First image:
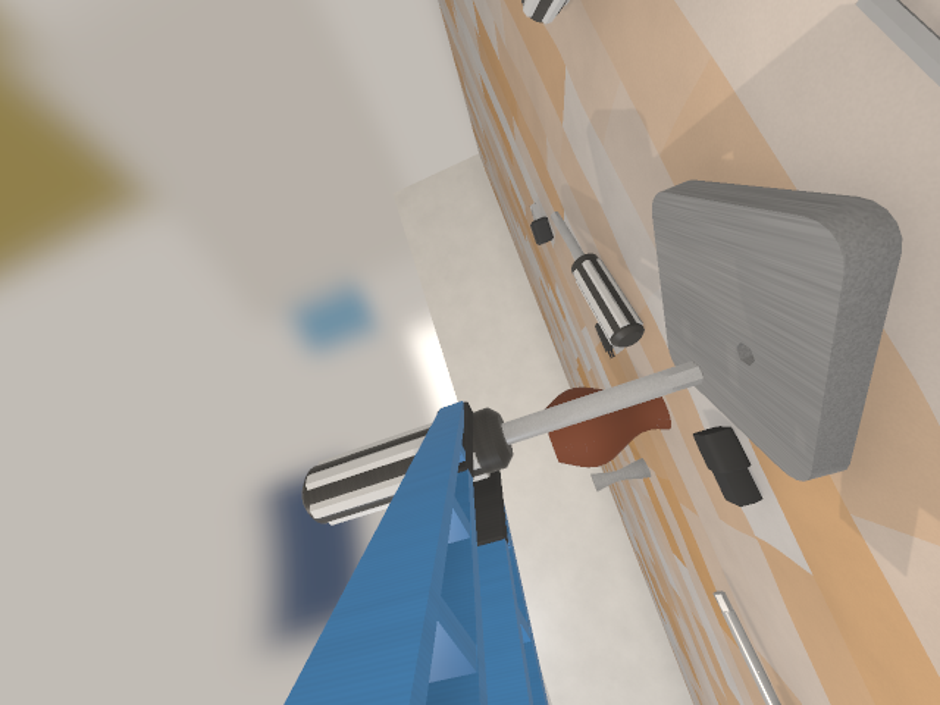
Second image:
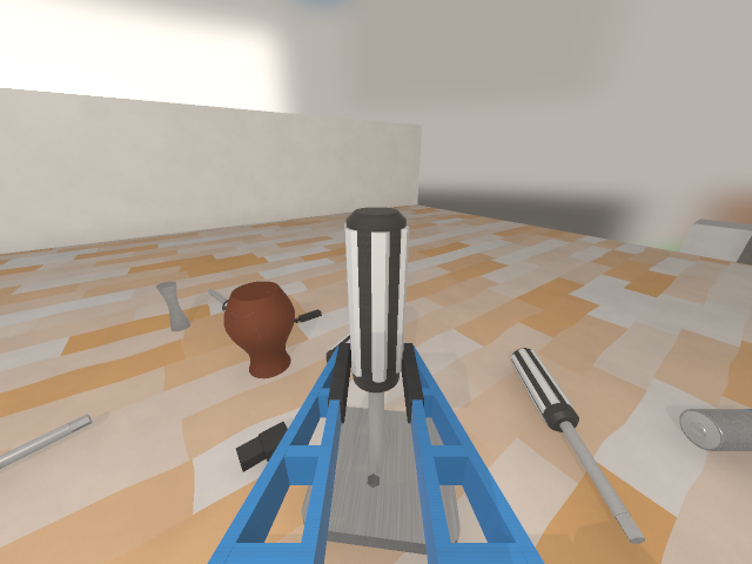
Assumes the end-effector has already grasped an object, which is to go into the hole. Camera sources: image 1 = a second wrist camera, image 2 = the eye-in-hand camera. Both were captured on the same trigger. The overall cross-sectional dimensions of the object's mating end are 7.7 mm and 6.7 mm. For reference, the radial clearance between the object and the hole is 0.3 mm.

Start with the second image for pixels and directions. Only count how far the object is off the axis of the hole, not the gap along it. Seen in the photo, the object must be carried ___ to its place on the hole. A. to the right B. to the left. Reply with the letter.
B
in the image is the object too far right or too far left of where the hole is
too far right
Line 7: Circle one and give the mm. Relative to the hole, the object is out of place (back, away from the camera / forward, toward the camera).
Forward, toward the camera, 3 mm
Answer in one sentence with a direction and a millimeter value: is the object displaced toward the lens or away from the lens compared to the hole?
It is displaced 3 mm toward the lens.
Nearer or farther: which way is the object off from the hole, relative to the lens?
Nearer
